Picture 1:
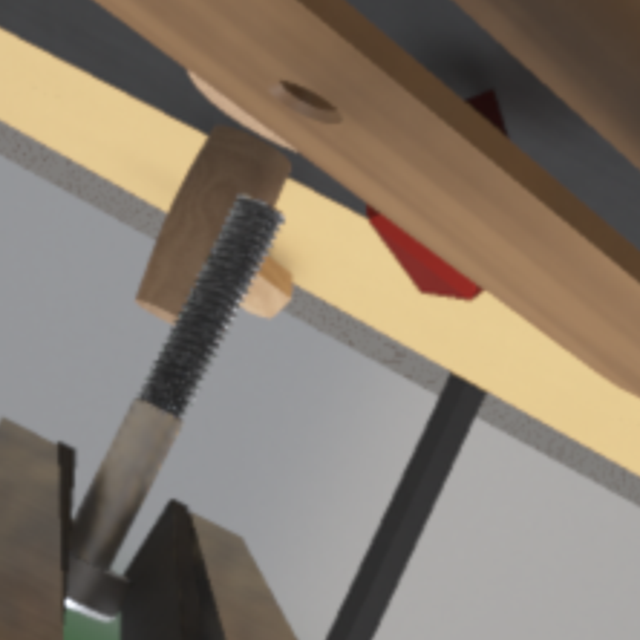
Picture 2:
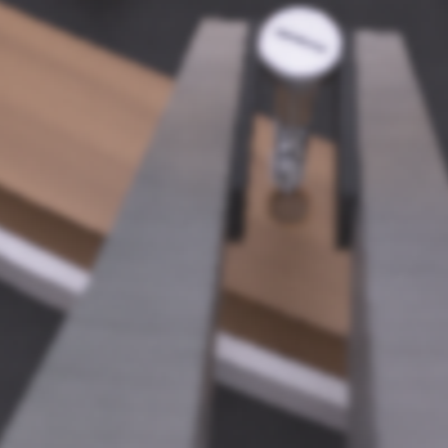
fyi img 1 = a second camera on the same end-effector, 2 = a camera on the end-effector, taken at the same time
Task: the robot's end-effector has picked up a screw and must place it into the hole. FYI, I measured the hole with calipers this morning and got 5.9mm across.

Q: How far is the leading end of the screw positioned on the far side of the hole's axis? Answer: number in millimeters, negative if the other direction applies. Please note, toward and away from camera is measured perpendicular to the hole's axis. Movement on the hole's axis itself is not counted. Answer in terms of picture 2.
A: 0.3
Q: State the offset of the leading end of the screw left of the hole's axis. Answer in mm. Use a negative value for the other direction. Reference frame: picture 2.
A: 1.0
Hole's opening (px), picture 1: [304, 102]
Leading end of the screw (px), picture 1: [262, 206]
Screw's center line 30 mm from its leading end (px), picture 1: [109, 509]
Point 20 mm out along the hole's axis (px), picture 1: [205, 296]
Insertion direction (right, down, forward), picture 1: [0.44, -0.88, 0.18]
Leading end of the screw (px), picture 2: [287, 175]
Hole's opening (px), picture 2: [290, 205]
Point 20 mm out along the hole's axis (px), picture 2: [297, 149]
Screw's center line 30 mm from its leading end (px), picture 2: [297, 76]
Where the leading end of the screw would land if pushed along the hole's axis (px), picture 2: [284, 202]
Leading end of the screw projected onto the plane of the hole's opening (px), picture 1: [312, 108]
